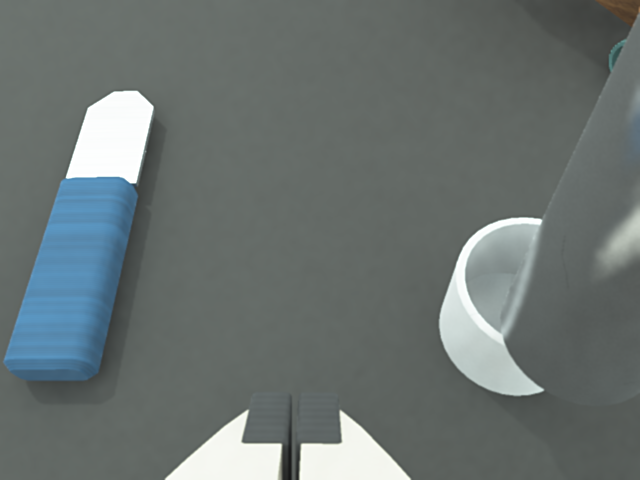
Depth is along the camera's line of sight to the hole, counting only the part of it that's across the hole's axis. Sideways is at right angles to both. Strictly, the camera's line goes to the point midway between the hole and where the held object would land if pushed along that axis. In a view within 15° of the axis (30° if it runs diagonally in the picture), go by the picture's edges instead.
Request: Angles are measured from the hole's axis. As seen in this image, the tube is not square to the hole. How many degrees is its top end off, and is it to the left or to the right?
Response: 2 degrees, to the left
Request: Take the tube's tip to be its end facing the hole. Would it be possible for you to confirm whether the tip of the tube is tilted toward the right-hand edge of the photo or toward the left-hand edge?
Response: It is tilted toward the right-hand edge.
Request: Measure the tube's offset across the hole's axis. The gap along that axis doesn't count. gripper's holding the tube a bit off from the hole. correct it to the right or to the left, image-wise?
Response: to the left
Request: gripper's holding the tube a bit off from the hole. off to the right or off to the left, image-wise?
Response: to the right
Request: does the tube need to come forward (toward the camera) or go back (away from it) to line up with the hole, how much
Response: back, 6 mm
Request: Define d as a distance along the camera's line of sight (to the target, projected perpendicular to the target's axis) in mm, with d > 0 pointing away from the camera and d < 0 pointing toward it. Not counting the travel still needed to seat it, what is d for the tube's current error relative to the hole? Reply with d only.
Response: -6
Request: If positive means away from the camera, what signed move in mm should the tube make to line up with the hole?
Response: +6 mm
